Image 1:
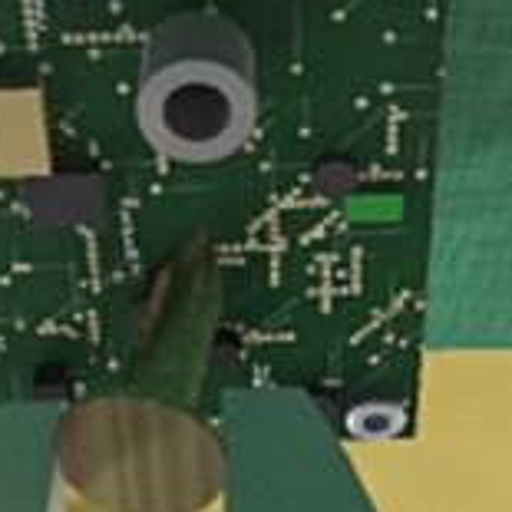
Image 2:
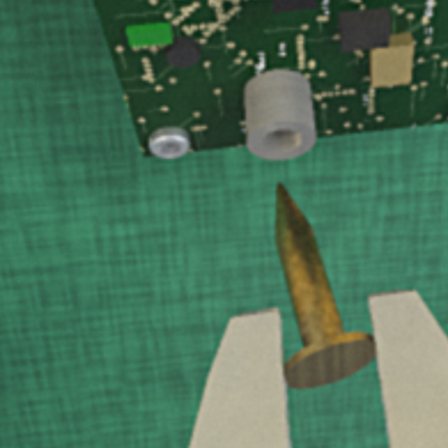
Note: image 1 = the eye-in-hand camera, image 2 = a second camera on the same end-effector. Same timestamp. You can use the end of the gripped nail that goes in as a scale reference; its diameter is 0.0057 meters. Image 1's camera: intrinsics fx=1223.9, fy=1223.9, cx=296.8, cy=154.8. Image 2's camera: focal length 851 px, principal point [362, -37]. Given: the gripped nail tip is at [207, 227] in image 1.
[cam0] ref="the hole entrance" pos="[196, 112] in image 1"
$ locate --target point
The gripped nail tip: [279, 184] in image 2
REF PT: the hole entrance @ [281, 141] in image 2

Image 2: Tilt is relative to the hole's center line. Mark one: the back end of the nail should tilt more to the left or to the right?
left
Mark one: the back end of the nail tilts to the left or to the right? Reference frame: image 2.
right
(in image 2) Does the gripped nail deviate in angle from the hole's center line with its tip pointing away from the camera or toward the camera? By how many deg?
away, 1°
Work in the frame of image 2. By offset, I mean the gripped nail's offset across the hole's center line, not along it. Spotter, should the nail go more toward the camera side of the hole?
No
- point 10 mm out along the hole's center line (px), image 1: [195, 173]
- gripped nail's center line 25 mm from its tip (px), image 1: [144, 441]
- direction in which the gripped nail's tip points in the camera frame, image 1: [0.12, -0.56, 0.82]
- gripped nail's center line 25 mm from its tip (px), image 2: [327, 351]
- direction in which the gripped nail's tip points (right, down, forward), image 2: [-0.31, -0.67, 0.67]
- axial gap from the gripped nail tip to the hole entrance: 10.7 mm
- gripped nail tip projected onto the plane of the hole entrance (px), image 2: [274, 122]
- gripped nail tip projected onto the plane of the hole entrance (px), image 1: [208, 159]
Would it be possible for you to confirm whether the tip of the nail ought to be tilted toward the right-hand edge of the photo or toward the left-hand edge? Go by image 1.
It ought to be tilted toward the left-hand edge.
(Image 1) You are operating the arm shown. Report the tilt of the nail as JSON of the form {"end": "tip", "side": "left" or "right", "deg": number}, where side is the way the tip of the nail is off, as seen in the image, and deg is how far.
{"end": "tip", "side": "right", "deg": 10}
